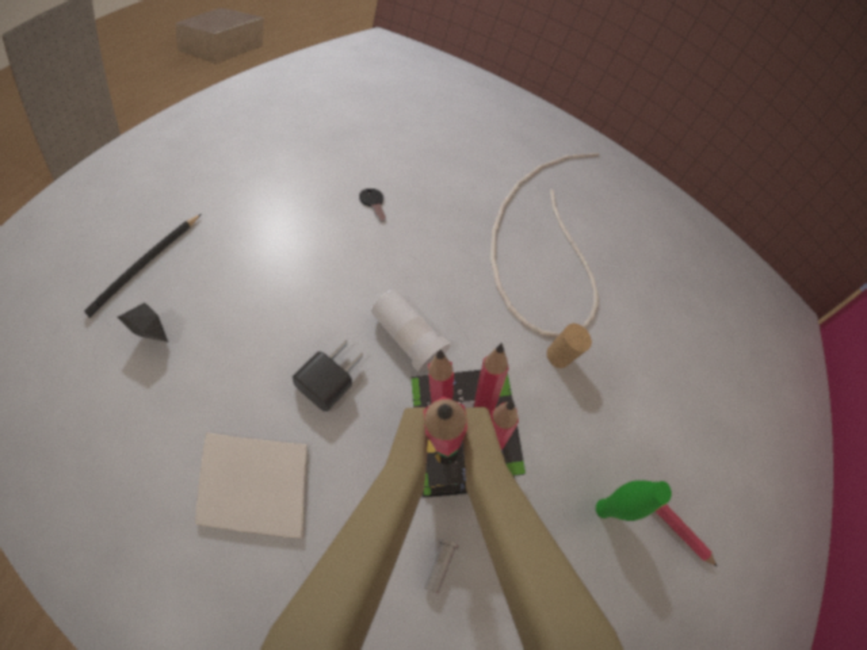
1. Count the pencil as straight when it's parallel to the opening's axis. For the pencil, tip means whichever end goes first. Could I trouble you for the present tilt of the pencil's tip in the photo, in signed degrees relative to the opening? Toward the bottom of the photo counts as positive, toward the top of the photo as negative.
-9°
